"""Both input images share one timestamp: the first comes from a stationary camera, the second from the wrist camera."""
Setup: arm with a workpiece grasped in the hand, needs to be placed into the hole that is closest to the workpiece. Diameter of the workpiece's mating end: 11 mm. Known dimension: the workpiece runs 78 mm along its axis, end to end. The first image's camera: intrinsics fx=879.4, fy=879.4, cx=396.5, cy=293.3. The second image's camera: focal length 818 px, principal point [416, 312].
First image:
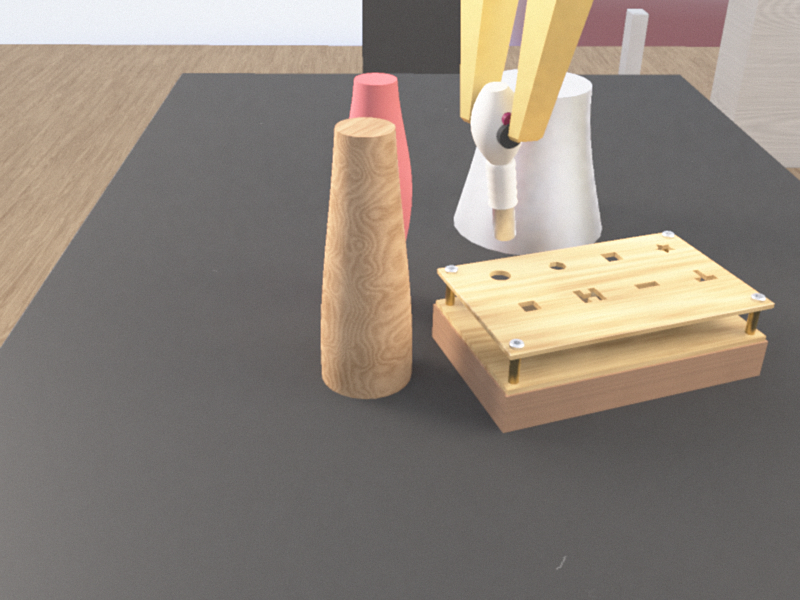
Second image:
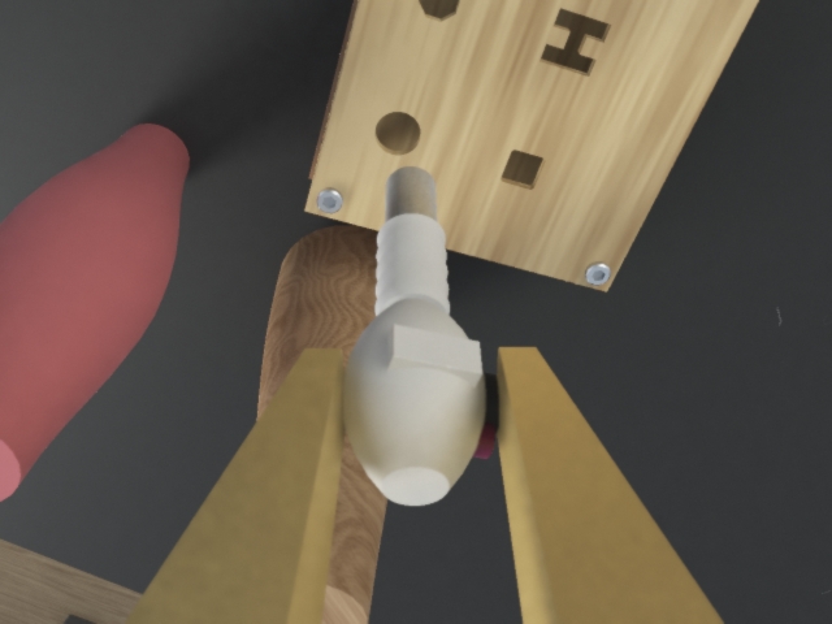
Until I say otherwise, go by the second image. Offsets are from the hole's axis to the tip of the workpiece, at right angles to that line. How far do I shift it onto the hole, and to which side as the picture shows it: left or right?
3.3 mm to the left

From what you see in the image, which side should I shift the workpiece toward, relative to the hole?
The left

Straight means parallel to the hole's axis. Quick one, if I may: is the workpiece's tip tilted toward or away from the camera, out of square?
Toward

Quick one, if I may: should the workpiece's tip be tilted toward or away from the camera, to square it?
Away

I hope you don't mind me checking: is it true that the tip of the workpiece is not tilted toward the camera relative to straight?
No

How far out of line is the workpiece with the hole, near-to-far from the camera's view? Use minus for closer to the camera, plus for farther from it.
+2.1 mm

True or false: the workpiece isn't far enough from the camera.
False
